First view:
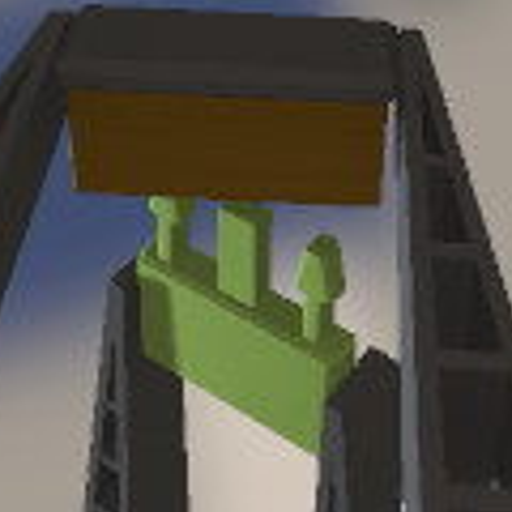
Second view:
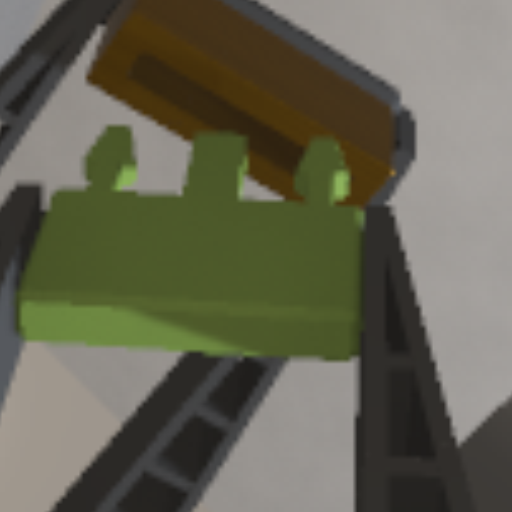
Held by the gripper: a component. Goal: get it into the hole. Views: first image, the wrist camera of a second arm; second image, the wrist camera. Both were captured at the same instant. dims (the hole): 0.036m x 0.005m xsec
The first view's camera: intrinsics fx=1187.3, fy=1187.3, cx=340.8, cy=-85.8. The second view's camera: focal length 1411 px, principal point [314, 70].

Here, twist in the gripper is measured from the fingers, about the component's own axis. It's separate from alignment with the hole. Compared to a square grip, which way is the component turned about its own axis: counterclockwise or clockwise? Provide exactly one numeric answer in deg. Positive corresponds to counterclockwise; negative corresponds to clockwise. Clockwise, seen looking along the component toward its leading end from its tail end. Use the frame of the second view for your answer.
0.0
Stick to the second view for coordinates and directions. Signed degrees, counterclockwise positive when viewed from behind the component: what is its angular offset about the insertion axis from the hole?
+31.6
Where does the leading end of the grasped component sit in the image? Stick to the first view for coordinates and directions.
[244, 206]
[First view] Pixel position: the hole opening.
[231, 171]
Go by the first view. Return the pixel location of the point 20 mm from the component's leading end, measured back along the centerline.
[243, 302]
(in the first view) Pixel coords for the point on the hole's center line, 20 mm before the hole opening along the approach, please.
[231, 270]
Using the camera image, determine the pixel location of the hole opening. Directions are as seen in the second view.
[241, 127]
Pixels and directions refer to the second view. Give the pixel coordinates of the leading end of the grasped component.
[221, 145]
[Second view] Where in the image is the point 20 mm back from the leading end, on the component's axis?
[206, 226]
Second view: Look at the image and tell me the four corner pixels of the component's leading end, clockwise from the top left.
[106, 124], [337, 138], [335, 166], [107, 151]
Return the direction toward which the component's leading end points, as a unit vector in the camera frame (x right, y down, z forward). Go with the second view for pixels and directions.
[0.04, -0.47, 0.88]
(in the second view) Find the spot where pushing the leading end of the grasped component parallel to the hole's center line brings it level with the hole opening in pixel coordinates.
[225, 124]
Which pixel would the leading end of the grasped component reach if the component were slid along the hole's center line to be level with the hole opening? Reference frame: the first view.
[245, 176]
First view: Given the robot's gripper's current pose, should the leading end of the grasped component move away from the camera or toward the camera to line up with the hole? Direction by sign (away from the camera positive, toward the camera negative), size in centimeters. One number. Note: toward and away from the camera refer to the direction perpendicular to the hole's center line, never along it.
0.11
